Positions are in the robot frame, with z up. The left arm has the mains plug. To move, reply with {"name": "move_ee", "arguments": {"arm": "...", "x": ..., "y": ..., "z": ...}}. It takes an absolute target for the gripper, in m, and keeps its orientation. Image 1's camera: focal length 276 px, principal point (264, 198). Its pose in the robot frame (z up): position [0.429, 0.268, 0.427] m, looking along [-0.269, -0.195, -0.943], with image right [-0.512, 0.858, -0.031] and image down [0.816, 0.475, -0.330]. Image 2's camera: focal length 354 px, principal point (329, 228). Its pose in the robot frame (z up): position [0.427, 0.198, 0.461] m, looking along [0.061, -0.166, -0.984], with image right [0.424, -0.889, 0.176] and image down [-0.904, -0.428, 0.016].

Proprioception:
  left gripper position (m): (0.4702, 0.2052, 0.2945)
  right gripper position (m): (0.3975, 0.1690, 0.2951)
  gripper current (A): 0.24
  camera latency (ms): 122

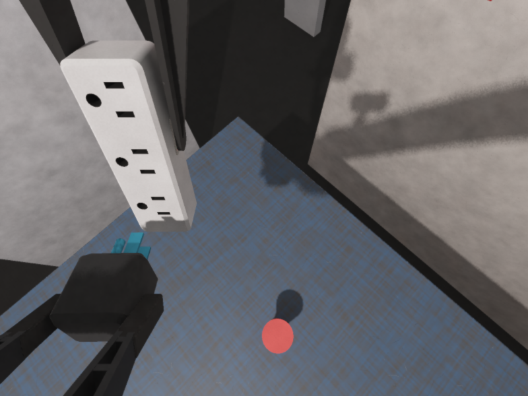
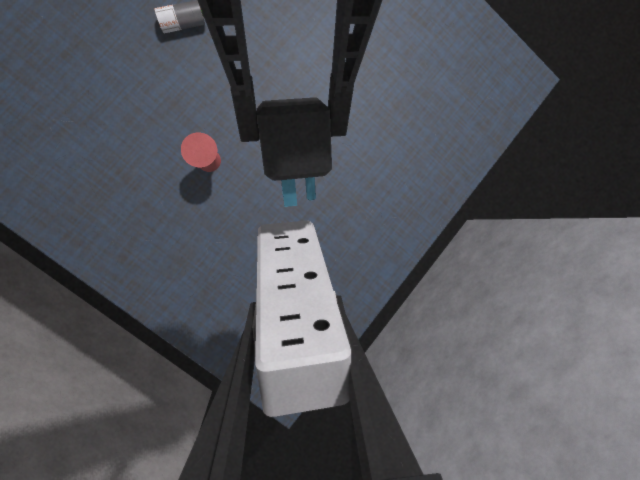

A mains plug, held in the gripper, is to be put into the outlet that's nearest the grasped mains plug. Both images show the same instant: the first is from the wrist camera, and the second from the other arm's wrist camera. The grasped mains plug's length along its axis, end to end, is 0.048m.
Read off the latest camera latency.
122 ms
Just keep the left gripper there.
{"name": "move_ee", "arguments": {"arm": "left", "x": 0.4702, "y": 0.2052, "z": 0.2945}}
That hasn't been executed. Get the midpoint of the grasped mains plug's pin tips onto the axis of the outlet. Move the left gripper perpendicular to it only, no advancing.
{"name": "move_ee", "arguments": {"arm": "left", "x": 0.4656, "y": 0.2095, "z": 0.2980}}
